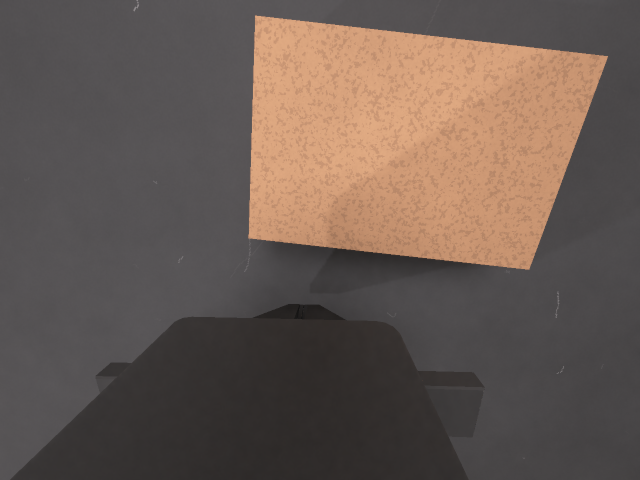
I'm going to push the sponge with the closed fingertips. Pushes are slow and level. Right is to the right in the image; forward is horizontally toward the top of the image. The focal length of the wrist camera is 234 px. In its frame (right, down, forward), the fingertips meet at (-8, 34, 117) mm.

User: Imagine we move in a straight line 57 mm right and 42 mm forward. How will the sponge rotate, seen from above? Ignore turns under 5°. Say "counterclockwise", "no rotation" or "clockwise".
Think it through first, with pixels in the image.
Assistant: The push goes from (304, 307) to (431, 225).
In the image, it goes mostly right.
The center of mass is at (395, 160). Projected to the push's height, it's at (390, 161).
The push's line passes below the center of mass.
Pushing right, below the center of mass, turns it counterclockwise.
Answer: counterclockwise

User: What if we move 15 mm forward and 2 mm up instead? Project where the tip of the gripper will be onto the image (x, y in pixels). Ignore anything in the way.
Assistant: (303, 281)

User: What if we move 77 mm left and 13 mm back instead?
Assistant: (156, 328)
